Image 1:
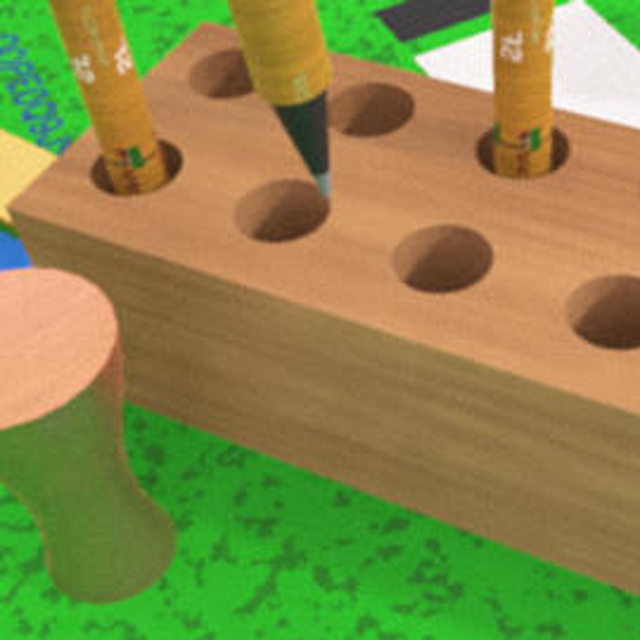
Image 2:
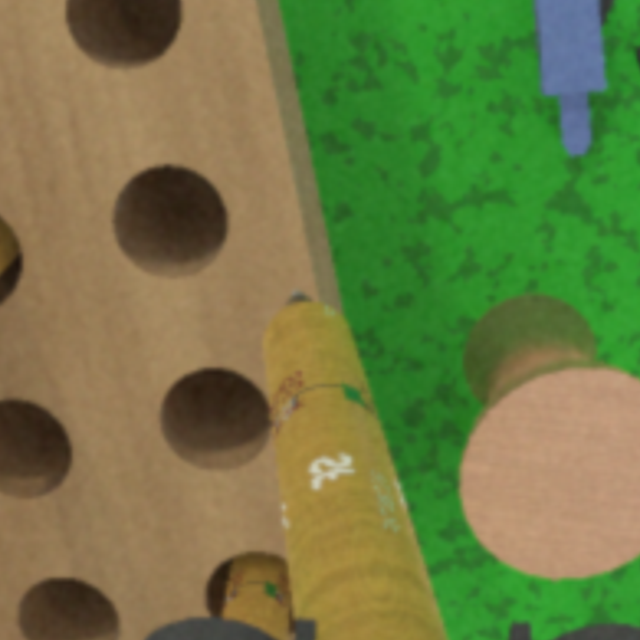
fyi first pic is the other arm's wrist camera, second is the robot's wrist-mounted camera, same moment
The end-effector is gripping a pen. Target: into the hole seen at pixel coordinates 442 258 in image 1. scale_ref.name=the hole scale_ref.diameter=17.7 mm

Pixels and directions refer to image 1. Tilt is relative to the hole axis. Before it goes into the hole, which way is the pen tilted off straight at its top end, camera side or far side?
Camera side
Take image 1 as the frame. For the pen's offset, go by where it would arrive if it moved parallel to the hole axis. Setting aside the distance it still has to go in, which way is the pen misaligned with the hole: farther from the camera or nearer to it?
Nearer
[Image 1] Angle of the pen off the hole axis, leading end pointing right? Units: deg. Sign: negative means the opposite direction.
5
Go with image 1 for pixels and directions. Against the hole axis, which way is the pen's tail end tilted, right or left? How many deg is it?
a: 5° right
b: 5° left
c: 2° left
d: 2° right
b
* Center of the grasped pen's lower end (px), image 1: (327, 195)
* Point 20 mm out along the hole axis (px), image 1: (434, 158)
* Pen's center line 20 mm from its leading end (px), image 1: (293, 78)
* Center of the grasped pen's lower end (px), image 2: (296, 293)
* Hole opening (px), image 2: (170, 222)
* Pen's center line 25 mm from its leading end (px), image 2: (310, 357)
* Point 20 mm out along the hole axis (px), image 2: (150, 255)
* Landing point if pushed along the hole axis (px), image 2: (303, 248)
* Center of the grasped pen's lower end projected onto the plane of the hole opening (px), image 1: (348, 316)
